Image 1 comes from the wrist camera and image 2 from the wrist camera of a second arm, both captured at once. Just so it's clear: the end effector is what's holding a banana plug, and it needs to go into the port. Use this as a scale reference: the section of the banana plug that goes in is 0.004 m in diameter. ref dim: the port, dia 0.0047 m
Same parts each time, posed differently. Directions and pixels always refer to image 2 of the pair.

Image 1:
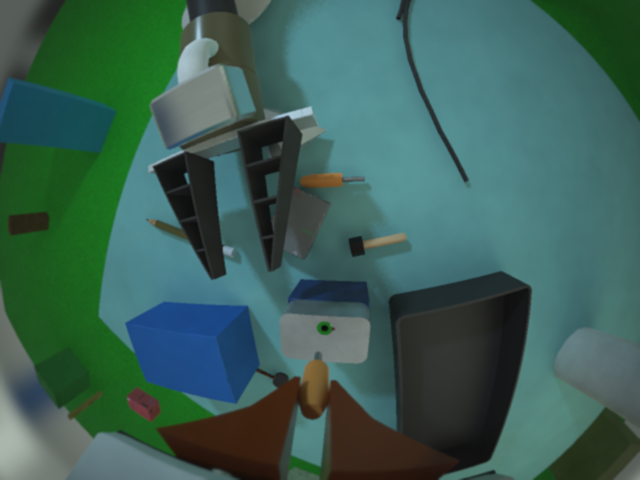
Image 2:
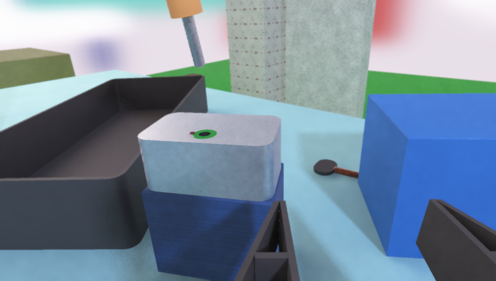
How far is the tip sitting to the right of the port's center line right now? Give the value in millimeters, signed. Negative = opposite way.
+1

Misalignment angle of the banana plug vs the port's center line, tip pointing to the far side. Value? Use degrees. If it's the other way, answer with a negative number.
+7

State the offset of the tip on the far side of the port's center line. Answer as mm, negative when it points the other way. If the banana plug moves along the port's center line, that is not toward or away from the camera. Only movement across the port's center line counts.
+2

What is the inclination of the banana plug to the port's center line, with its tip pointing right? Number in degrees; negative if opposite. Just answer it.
+8

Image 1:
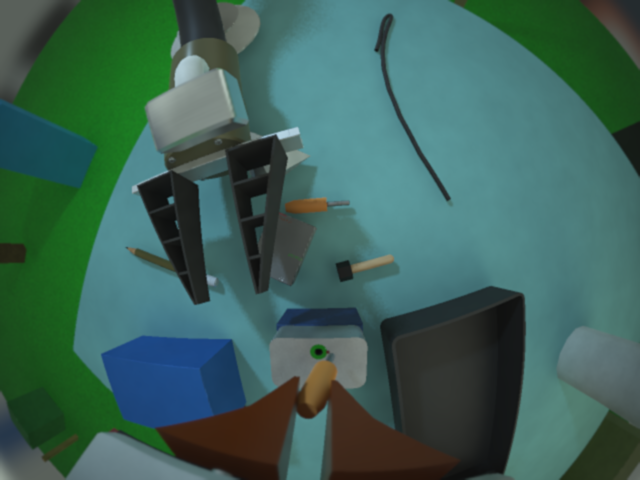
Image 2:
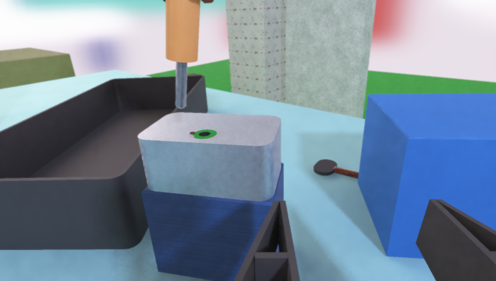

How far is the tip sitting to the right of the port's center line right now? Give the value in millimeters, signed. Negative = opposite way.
-8

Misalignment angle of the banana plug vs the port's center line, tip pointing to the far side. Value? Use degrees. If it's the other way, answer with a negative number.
+5

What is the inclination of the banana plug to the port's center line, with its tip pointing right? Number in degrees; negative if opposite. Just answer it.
-9

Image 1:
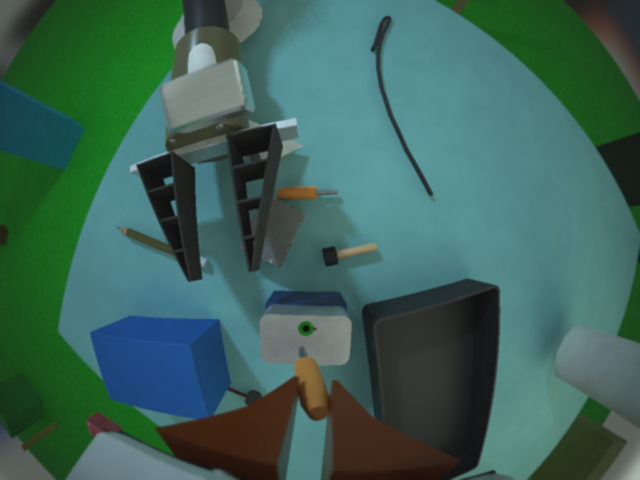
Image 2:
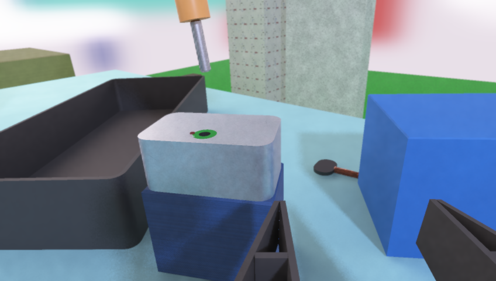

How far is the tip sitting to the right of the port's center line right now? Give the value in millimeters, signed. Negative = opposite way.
+3

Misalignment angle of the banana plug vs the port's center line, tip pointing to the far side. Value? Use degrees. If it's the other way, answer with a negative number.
-6

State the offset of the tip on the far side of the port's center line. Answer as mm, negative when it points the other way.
+2

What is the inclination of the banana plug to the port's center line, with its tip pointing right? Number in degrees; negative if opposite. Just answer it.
+6

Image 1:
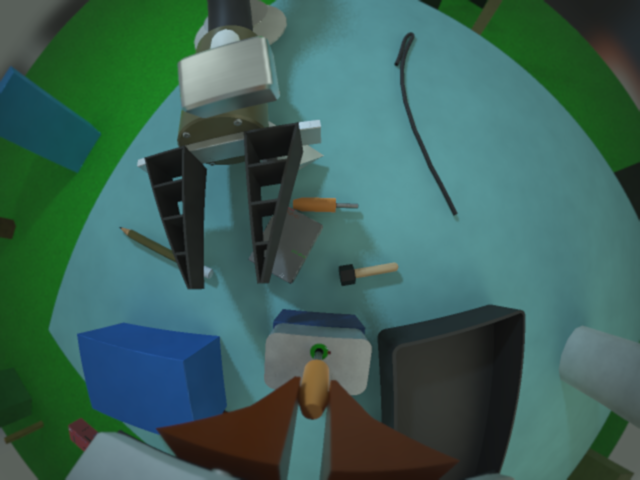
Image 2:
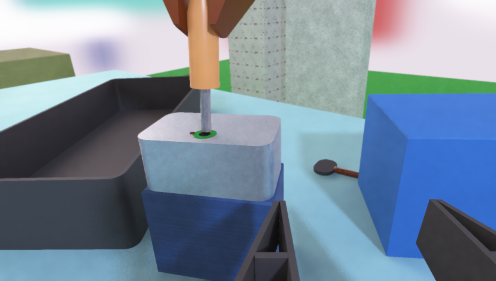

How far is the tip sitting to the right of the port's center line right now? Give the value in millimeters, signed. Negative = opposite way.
+1

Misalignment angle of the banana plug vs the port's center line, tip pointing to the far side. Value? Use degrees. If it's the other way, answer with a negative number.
-3

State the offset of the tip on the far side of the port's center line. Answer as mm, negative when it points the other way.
+1

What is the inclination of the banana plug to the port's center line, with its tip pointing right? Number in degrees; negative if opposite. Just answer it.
-4

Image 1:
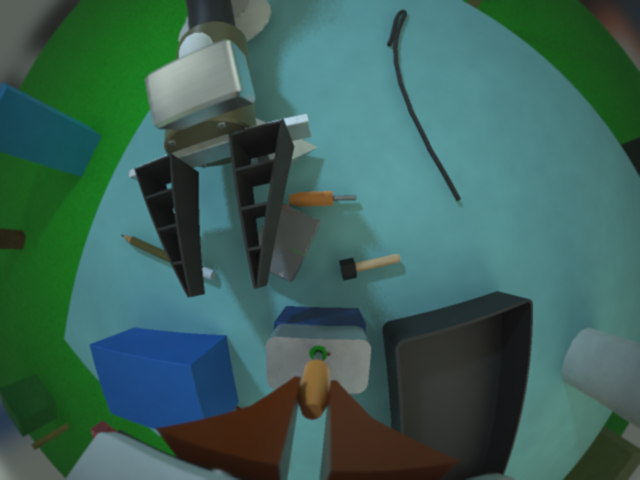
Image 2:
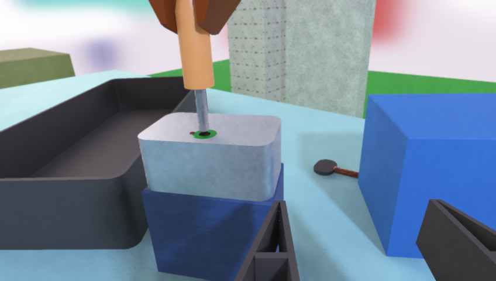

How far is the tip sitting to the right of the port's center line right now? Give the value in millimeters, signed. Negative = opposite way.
0

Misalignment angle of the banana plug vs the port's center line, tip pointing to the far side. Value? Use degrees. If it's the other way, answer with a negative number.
0

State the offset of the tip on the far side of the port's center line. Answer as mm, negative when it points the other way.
0

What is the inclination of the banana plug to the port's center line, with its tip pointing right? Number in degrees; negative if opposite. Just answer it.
0

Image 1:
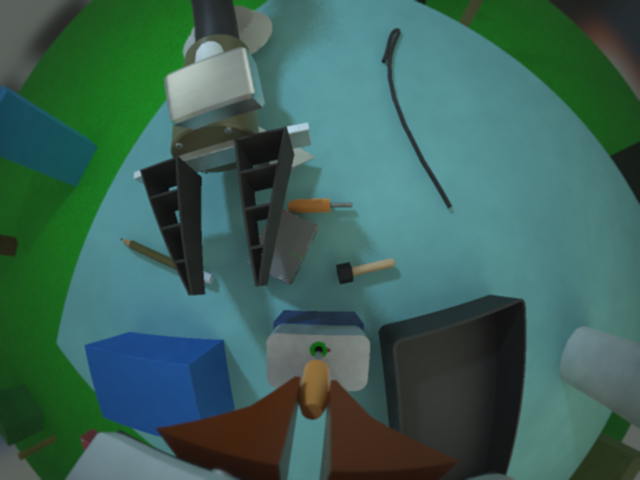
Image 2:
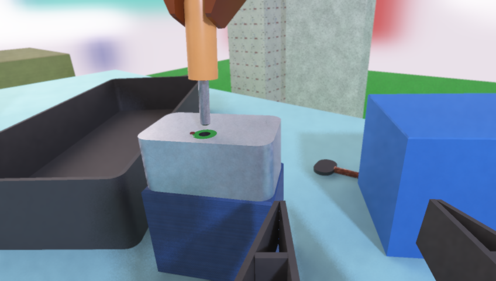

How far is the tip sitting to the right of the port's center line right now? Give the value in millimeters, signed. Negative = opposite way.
+1

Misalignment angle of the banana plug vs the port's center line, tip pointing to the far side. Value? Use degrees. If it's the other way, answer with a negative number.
-3

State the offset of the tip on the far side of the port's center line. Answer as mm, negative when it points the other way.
+1

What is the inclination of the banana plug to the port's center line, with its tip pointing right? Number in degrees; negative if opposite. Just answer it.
-3
